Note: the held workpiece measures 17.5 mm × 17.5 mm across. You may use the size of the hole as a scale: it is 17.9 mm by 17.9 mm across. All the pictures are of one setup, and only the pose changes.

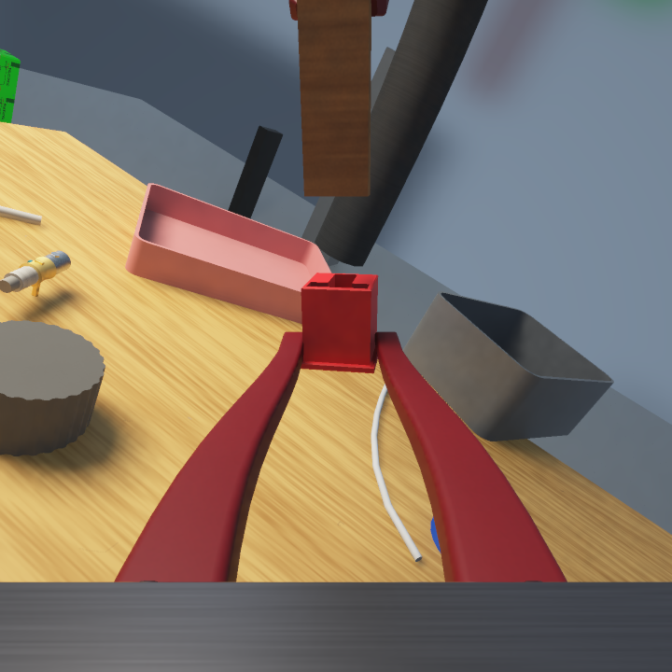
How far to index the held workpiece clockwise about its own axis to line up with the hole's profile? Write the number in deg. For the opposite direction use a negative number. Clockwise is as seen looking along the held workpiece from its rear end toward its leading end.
0

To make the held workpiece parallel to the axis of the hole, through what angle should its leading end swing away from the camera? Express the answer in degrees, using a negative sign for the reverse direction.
0
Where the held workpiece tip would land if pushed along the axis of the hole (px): (341, 280)

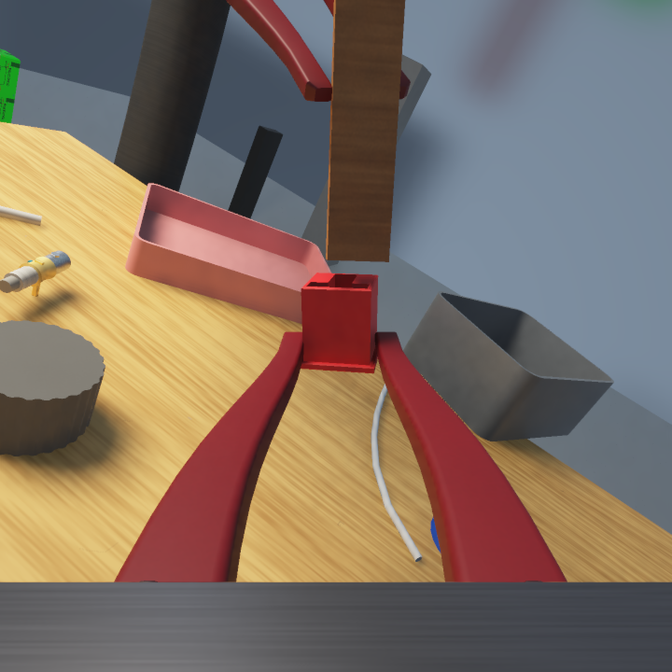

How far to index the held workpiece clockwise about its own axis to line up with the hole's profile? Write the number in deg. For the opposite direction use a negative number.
16

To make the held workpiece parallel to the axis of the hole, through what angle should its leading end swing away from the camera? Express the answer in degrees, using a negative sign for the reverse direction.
7
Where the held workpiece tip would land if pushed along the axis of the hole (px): (353, 281)

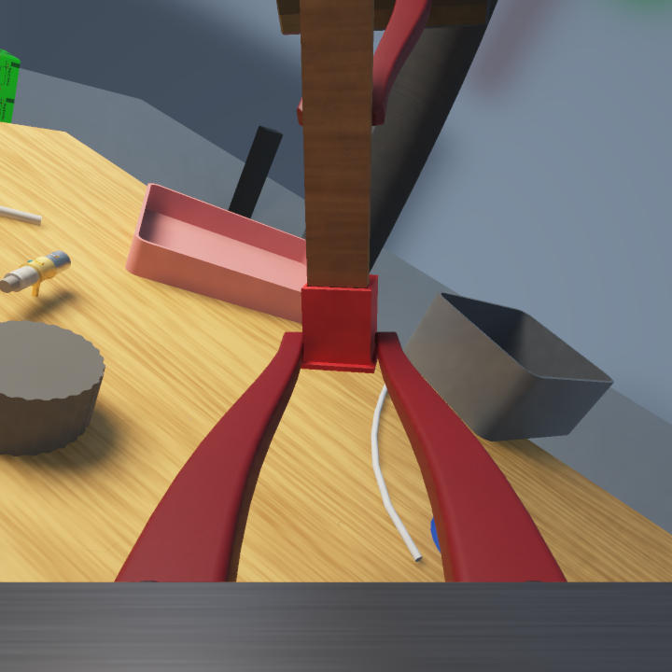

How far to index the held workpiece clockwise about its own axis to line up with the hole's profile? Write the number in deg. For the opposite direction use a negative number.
0

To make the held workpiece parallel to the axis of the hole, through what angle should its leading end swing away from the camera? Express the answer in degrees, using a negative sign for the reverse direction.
0
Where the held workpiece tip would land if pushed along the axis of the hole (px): (341, 280)
